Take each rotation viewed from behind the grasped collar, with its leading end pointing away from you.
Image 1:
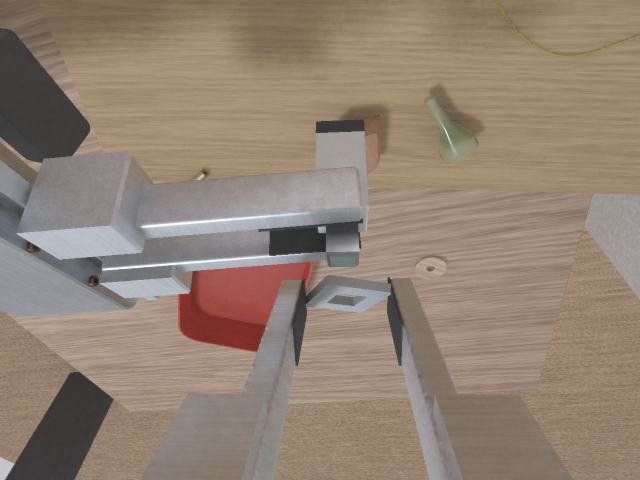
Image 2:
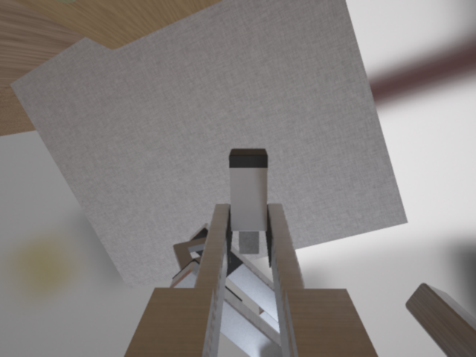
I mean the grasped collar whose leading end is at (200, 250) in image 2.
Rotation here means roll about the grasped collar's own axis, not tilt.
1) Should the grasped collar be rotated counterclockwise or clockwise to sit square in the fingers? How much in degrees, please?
Counterclockwise, 24.7°
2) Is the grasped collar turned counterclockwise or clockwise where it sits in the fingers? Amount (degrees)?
Clockwise, 24.7°
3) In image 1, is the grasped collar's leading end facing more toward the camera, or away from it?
Away
